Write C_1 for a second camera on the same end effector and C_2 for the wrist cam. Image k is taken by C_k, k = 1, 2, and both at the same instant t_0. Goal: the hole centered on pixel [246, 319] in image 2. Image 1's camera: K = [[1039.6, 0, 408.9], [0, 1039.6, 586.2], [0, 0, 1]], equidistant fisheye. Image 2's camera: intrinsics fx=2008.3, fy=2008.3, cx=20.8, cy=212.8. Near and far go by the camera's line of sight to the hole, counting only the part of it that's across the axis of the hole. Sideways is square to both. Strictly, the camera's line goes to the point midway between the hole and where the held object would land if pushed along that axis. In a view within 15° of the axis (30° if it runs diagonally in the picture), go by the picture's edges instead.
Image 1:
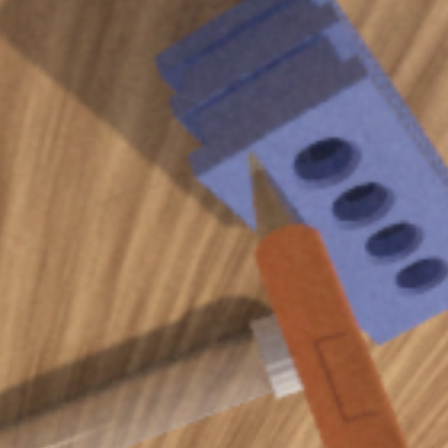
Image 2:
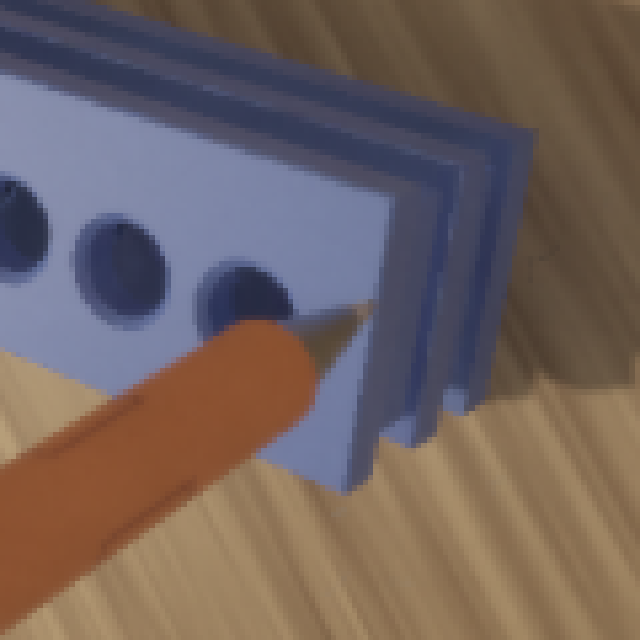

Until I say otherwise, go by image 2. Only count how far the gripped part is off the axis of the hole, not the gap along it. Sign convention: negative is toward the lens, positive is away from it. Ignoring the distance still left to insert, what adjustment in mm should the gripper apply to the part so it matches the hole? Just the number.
17.3

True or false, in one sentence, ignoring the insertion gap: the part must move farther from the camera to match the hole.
True, it must move farther from the camera.

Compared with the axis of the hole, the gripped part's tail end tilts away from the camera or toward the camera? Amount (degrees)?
2° toward

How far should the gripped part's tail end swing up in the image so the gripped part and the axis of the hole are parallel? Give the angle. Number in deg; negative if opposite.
3
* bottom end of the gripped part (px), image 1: (251, 154)
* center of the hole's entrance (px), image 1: (325, 164)
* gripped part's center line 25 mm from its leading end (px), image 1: (291, 257)
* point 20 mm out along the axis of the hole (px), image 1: (360, 244)
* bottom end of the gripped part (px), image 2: (371, 304)
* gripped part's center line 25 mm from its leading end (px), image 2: (254, 381)
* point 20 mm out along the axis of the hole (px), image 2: (143, 371)
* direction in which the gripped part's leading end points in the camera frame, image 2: [0.58, -0.26, 0.77]
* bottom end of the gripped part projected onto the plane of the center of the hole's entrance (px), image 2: (383, 298)
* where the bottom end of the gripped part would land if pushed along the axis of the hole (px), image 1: (247, 143)
